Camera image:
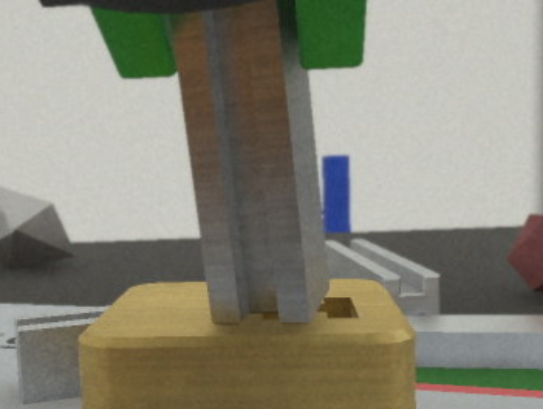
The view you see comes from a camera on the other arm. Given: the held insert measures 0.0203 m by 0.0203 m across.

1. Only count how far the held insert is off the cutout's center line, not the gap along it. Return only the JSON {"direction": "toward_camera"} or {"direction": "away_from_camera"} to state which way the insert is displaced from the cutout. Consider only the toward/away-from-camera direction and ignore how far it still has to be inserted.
{"direction": "toward_camera"}
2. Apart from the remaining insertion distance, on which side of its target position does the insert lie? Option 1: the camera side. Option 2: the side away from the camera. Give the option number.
1
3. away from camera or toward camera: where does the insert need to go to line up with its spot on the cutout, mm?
away from camera, 7.8 mm
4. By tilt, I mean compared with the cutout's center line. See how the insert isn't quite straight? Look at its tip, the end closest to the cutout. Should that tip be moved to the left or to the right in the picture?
Left
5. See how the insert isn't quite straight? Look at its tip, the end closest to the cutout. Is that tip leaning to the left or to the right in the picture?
Right
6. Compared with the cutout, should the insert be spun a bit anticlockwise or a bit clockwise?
anticlockwise
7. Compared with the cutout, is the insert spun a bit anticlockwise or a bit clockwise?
clockwise
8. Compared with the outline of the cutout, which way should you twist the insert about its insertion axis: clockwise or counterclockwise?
Twist it counterclockwise.
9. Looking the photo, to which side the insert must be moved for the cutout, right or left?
Right
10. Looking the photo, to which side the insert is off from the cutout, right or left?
Left
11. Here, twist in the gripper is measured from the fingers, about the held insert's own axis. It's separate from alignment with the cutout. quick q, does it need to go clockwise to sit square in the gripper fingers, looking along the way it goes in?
no
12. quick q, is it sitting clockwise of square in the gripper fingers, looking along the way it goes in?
yes
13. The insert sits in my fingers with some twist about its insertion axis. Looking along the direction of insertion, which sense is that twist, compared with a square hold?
Clockwise
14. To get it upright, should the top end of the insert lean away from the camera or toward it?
away
